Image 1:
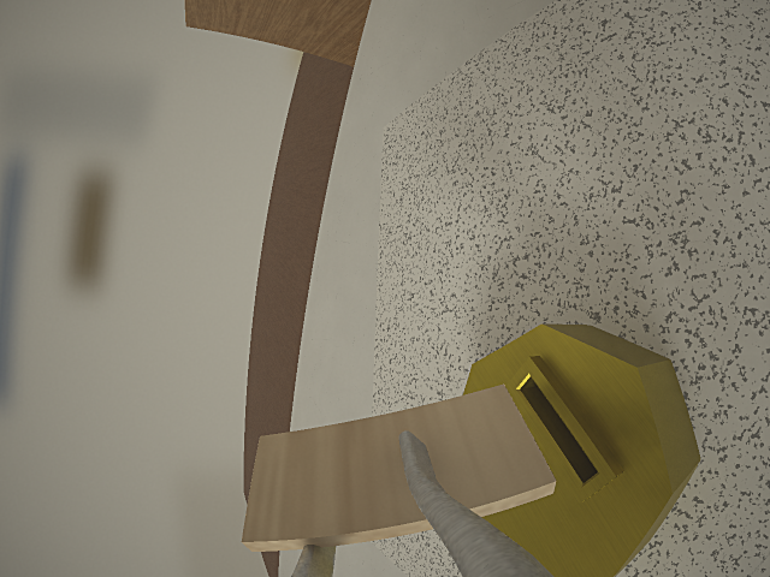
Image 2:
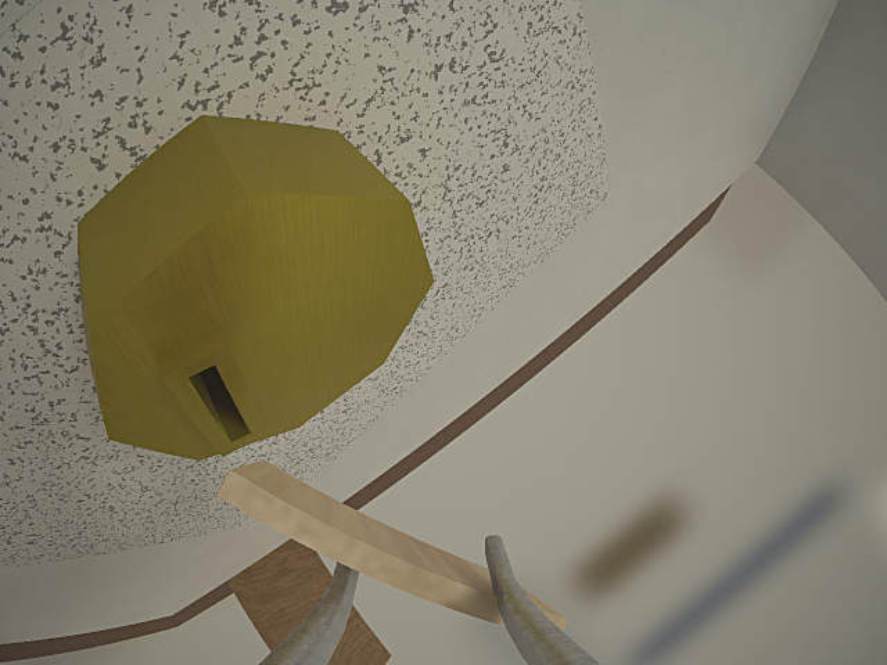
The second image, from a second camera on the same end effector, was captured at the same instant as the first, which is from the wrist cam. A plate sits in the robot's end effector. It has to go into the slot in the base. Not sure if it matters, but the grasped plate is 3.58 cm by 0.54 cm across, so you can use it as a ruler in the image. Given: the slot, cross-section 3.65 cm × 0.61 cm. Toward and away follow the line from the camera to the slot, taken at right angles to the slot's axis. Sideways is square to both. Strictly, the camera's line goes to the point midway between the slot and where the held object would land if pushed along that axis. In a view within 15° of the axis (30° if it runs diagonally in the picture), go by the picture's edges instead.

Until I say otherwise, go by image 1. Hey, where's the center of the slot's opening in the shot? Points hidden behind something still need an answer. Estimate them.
(555, 428)

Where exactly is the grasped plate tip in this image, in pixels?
(527, 433)

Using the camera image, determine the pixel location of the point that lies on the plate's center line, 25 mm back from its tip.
(433, 460)

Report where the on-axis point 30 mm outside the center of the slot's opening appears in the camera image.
(483, 450)

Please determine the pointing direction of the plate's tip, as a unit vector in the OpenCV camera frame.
[0.97, -0.22, 0.01]

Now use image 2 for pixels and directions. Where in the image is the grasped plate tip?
(243, 473)

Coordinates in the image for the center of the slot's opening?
(224, 412)

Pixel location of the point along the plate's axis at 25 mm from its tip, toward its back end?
(345, 530)

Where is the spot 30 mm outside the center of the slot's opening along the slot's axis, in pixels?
(286, 526)

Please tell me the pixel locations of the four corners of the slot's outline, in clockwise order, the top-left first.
(188, 379), (215, 366), (251, 434), (232, 445)

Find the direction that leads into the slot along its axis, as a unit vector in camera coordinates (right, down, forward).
[-0.60, -0.72, 0.37]

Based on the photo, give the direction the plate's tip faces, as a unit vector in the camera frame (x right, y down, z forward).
[-0.87, -0.49, -0.10]

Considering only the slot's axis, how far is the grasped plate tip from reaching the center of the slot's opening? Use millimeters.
15 mm

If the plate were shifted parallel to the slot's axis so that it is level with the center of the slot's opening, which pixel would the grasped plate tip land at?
(215, 416)

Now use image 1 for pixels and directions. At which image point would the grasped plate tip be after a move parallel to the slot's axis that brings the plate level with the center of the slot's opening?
(560, 423)

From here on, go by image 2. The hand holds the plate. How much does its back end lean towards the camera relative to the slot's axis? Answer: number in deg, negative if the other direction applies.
-11

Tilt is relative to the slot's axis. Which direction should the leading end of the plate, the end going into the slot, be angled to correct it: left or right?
right

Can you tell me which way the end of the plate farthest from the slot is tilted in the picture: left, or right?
Right

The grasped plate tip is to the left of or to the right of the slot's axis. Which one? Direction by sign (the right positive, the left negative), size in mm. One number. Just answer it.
-2

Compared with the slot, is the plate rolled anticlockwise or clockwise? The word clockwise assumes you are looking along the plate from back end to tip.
anticlockwise

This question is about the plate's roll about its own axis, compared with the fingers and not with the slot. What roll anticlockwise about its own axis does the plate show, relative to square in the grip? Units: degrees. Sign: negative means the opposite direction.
-23

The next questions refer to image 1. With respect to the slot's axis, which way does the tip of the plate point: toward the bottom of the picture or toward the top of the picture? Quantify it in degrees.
2° up
